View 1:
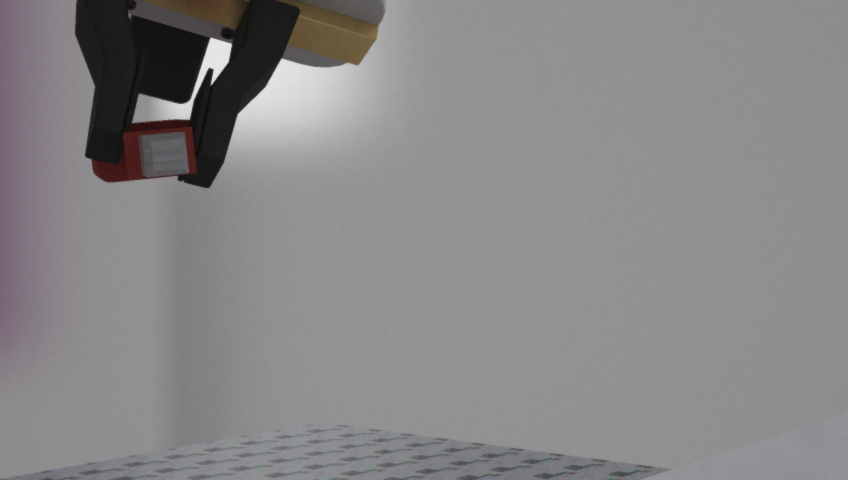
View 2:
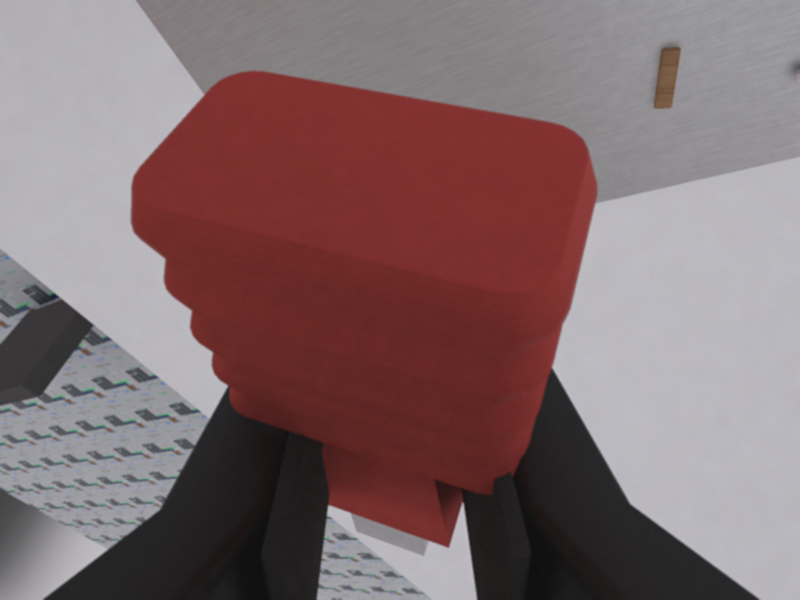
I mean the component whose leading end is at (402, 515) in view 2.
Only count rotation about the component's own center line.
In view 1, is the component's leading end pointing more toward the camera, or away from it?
Toward
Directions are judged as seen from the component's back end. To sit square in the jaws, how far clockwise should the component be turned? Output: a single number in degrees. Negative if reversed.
-20
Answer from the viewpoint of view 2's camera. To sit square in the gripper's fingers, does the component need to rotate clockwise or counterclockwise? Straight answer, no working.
Counterclockwise
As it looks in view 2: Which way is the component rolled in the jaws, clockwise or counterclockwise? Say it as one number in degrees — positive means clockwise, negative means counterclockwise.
+20
